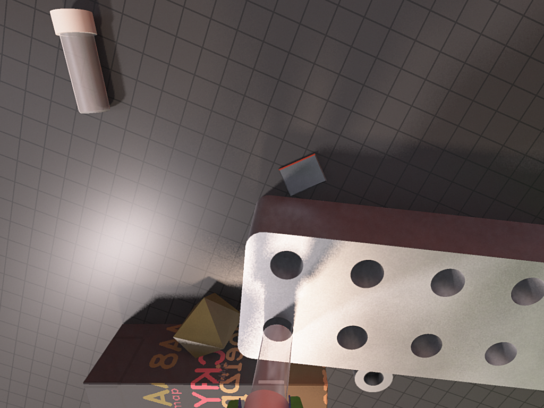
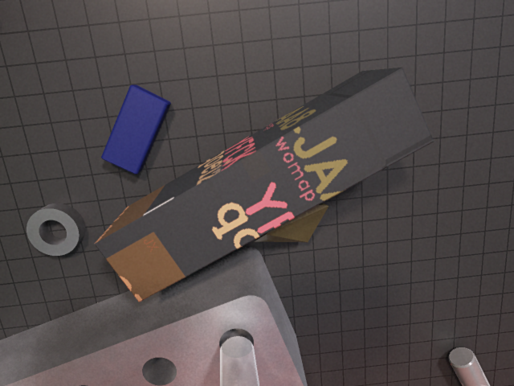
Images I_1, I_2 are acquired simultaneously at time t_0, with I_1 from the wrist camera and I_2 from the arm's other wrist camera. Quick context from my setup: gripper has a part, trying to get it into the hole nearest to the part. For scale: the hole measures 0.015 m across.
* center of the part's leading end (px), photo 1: x=277, y=334
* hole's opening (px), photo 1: x=278, y=329
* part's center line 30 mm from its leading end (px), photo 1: x=269, y=392
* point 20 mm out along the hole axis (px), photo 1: x=276, y=362
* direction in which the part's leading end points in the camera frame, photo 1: [0.13, -0.38, 0.91]
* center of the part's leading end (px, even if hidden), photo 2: x=236, y=350
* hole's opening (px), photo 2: x=236, y=343
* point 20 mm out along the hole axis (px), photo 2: x=236, y=378
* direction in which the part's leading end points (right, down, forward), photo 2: [-0.10, -0.21, 0.97]
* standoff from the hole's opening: 4 mm
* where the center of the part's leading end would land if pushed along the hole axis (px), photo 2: x=236, y=343
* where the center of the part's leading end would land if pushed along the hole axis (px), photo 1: x=278, y=329
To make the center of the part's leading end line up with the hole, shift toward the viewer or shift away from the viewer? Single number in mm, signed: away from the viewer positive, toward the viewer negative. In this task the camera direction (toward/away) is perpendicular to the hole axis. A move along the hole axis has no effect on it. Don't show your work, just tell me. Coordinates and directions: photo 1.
0
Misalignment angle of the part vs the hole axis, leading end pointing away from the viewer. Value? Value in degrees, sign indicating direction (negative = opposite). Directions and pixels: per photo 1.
-2
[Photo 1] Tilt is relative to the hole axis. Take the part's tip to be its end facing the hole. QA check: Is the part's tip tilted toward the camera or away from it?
The tip is tilted 2° toward the camera.
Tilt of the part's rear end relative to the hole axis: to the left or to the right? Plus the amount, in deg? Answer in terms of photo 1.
left, 5°
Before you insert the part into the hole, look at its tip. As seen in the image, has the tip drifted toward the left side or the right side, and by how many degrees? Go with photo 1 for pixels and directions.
The right side, 5 degrees
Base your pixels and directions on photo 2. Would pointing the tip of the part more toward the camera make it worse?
No
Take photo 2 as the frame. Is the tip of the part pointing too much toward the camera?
No
